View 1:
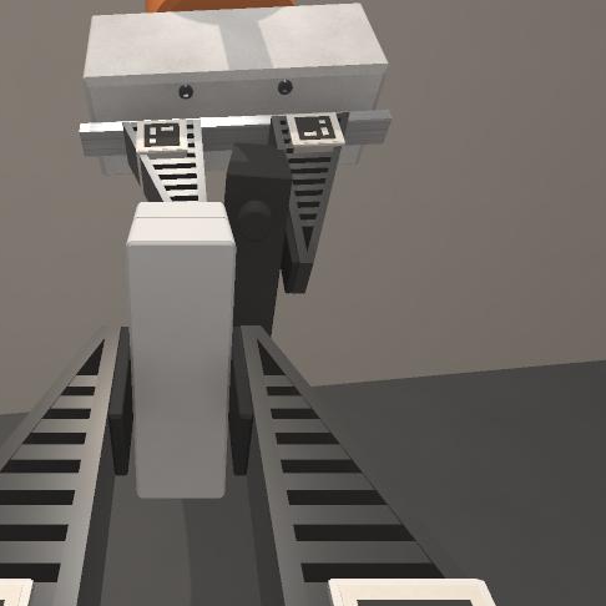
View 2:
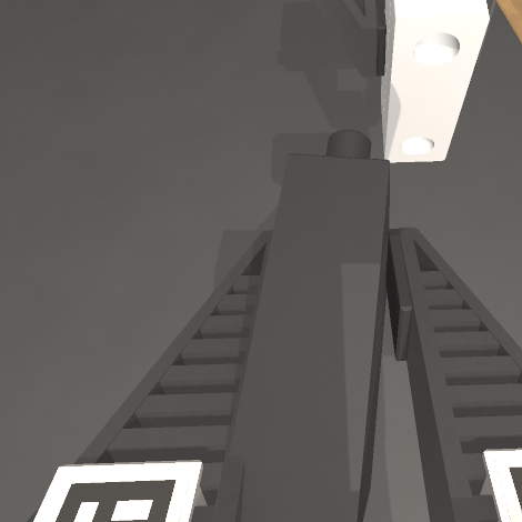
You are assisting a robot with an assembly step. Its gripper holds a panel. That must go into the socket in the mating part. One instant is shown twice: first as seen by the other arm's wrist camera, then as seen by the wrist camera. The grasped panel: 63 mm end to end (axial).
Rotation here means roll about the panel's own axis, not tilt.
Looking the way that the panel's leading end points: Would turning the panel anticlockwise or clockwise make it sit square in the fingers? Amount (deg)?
Clockwise, 5 deg
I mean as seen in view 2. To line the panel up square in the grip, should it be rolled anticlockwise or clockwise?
Clockwise
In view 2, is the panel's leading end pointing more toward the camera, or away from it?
Away
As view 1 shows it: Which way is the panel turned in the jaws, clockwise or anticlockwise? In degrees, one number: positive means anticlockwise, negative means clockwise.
-5
